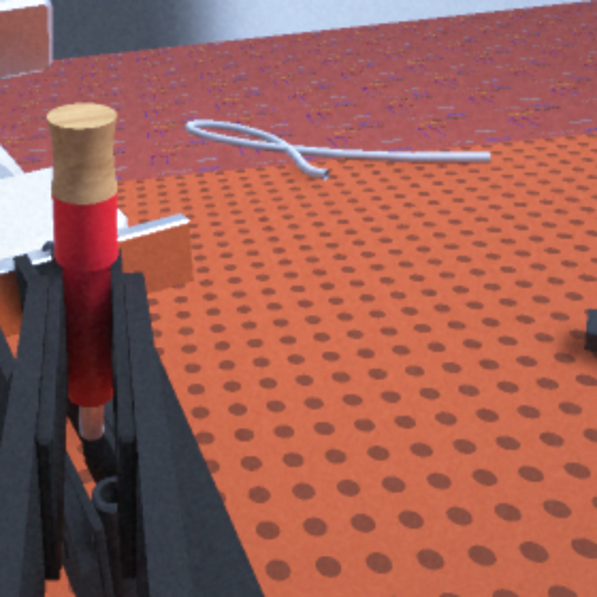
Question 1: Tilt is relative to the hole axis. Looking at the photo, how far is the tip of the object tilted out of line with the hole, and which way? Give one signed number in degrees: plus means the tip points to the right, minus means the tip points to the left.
-5°

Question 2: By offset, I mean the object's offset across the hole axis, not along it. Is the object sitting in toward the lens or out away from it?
out

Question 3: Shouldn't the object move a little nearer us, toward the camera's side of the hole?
Yes

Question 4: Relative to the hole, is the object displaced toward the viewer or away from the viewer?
Away from the viewer

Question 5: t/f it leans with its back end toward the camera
true

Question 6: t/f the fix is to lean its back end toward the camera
false

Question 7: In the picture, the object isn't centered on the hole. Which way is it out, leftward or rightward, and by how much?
Leftward, 2 mm
